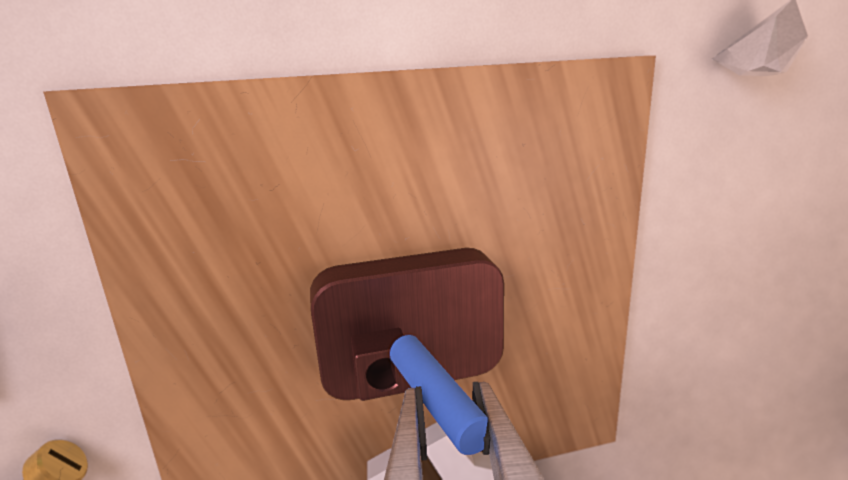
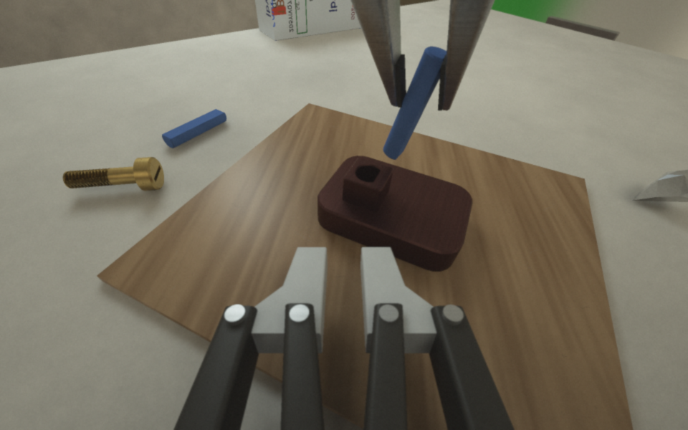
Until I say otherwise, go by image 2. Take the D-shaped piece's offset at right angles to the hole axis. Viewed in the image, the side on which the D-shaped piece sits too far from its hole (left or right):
Right
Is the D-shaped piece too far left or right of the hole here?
right
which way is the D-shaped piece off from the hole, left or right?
right
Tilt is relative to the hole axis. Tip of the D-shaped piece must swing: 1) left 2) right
2
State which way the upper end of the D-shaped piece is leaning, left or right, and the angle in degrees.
Right, 11 degrees
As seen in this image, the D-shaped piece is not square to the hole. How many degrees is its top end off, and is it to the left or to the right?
11 degrees, to the right
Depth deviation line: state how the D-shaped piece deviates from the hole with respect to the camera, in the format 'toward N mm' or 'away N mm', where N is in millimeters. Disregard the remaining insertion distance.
away 8 mm
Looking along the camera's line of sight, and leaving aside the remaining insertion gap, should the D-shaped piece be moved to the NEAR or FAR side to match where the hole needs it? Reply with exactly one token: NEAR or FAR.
NEAR
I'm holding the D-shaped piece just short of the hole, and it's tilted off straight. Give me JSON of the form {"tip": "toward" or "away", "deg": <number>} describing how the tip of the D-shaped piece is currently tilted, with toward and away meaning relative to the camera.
{"tip": "away", "deg": 2}
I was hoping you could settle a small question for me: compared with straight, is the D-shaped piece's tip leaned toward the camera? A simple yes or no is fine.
No
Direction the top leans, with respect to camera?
Toward the camera.
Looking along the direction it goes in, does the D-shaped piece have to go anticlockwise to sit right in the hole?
Yes
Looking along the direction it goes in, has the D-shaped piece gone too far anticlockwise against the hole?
No
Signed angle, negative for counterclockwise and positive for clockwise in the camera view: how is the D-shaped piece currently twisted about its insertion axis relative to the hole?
8°
